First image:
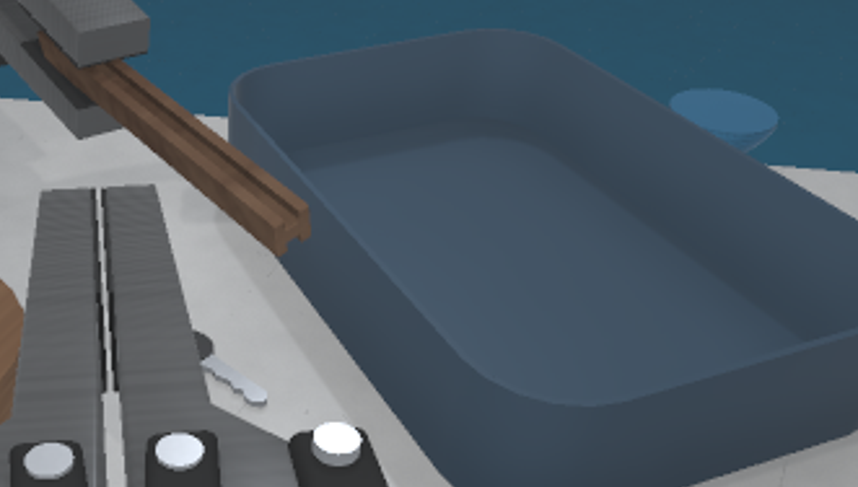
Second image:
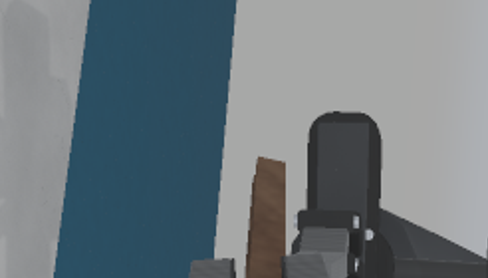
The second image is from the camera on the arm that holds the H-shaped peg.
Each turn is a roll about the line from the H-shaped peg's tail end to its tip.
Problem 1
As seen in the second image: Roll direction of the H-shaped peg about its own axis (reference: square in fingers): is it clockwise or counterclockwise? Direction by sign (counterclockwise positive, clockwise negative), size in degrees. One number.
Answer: -14
